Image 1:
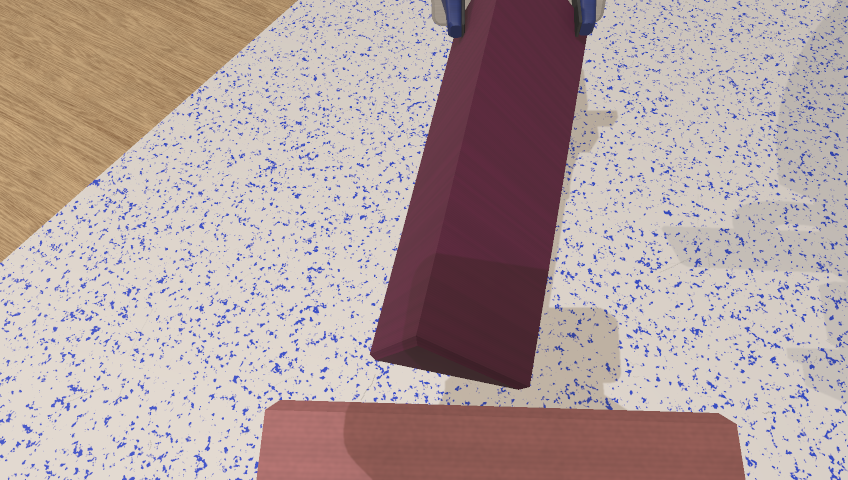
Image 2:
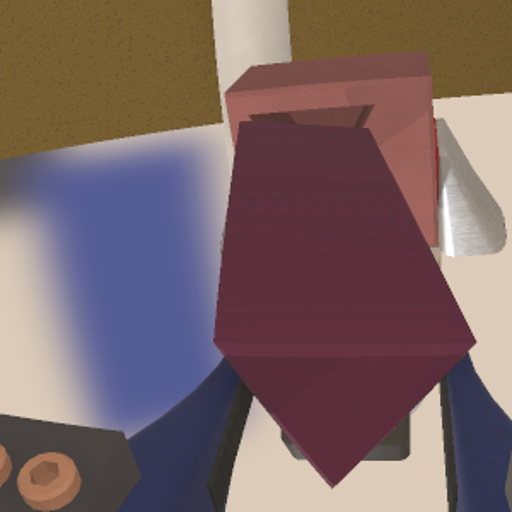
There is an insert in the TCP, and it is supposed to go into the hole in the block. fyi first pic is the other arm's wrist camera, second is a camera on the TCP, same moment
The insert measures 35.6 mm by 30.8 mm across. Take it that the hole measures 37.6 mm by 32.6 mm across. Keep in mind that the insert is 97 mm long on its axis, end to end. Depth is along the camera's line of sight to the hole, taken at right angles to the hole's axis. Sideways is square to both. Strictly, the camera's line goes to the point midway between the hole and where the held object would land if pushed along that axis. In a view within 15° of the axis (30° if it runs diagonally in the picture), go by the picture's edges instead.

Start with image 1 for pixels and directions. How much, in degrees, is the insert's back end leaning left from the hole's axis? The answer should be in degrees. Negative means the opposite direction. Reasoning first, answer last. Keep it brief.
Tip at (436, 366)
50 mm back along its center line: (484, 149)
If it were straight, that would be at (441, 144)
The difference has a component of 43.7 px right
At about 4.39 px/mm, that's 43.7 / 4.39 = 10.0 mm
Its back end leans asin(10.0 / 50) = 12° that way, so its tip points left
So: -12
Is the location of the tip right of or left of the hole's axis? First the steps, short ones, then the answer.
Tip at (436, 366), hole at (447, 421)
Gap along the axis ≈ 10.3 mm
Pushed straight in, it lands at (435, 421)
Its miss has a component of 12.4 px left
Scale that way ≈ 5.24 px/mm
Offset = 12.4 / 5.24 = 2.4 mm
So: Left
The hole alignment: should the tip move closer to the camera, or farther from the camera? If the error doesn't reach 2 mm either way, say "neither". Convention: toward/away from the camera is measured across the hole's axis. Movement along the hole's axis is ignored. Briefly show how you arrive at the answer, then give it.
Image 1: tip at (436, 366), hole at (447, 421)
Image 2: tip at (301, 157), hole at (314, 144)
Let g be the gap along the axis, d the offset away from image 1's camera, and s the offset to the right in image 1
s ≈ -2.4 mm
In image 1 it looks 10.3 mm out along the axis: 1.0 g - 0.06 d = 10.3
In image 2 it looks 4.8 mm out along the axis: 0.37 g - 0.85 d - 0.37 s = 4.8
Solving: g = 10.3 mm, d = -0.1 mm
So: neither
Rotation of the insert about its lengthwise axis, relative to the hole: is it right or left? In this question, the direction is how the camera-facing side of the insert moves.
Left
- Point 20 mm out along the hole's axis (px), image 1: (449, 318)
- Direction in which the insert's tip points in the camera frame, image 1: [-0.23, 0.91, -0.35]
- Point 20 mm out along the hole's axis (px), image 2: (305, 170)
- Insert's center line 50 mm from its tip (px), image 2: (315, 244)
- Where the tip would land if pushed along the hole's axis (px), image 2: (306, 145)
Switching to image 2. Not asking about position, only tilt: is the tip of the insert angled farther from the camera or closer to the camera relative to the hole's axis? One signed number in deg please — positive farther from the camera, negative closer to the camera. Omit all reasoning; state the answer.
5
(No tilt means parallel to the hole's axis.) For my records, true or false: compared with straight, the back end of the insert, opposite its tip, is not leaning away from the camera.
True
